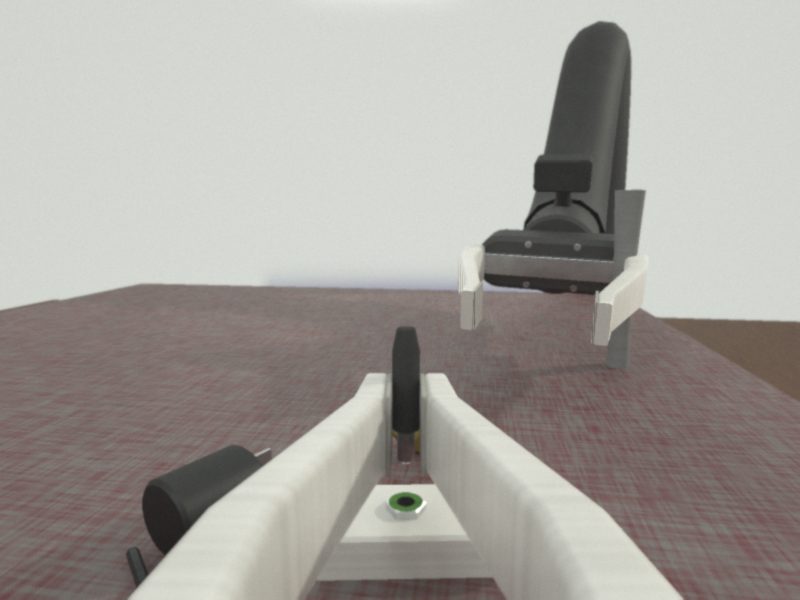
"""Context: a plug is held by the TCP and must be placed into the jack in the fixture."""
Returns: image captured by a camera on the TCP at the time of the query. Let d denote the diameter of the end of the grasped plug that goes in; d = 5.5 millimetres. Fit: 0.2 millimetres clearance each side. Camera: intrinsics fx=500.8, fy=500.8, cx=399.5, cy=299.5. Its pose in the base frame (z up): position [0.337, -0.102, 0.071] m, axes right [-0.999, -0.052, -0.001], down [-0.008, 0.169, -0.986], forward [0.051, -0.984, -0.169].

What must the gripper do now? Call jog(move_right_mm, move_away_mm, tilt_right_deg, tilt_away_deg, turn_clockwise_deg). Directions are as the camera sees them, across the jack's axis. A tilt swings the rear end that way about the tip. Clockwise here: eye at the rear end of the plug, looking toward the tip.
jog(0.0, -0.1, 0, 0, 0)
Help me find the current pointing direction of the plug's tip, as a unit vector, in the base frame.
[0.00, 0.00, -1.00]
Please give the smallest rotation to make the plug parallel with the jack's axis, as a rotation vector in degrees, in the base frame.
[0, 0, 0]
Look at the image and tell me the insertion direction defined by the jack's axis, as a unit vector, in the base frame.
[0.00, 0.00, -1.00]
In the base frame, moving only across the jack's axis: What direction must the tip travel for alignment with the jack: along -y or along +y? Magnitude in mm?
0.1 mm +y
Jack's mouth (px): (405, 501)
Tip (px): (405, 460)
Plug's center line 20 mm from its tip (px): (405, 399)
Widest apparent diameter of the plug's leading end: 12 px
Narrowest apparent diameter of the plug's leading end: 6 px
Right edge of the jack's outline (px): (415, 501)
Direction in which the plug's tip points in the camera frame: [0.00, 0.99, 0.17]
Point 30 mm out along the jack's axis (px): (405, 411)
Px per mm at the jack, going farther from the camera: 1.8
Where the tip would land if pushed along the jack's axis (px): (405, 501)
